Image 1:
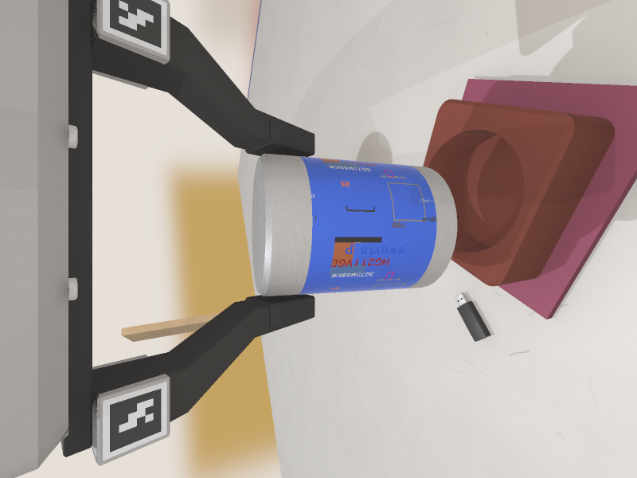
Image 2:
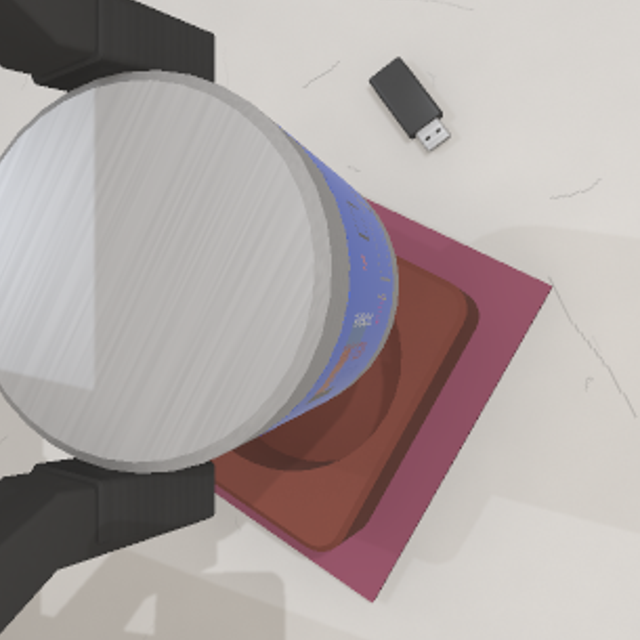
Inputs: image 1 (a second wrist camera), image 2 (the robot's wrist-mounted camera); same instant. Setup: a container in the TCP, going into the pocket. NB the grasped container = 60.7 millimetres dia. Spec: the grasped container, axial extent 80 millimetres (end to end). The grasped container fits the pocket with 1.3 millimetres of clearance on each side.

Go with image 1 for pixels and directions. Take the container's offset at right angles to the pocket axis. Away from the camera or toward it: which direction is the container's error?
Away from the camera.

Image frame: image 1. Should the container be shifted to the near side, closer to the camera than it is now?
Yes

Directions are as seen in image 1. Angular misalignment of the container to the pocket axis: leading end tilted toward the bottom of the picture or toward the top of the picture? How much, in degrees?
4 degrees down

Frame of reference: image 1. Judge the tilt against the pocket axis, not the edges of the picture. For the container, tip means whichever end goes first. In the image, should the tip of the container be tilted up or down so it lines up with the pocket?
up

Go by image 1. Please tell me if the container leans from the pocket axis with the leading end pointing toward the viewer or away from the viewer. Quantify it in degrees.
5 degrees toward

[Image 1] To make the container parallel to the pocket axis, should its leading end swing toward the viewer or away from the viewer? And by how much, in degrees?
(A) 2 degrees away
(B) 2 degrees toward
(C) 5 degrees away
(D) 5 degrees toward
C

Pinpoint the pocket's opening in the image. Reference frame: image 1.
(463, 193)

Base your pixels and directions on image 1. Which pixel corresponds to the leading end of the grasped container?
(416, 227)

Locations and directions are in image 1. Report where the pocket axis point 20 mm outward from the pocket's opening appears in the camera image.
(434, 193)

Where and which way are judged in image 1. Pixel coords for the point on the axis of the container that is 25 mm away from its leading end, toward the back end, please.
(372, 227)

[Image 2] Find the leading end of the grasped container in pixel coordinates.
(273, 286)

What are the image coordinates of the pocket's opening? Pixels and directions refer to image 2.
(287, 355)

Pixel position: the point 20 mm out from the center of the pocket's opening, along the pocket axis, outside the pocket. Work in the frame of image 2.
(260, 354)

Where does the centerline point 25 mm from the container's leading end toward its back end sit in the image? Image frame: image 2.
(242, 283)

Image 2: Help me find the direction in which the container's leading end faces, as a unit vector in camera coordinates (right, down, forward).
[0.33, 0.00, 0.94]

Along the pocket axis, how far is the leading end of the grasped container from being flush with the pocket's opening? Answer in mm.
27 mm

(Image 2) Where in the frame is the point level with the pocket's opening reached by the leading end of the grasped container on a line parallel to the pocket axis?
(308, 296)

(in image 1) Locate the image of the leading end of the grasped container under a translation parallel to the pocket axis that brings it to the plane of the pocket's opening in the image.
(456, 224)
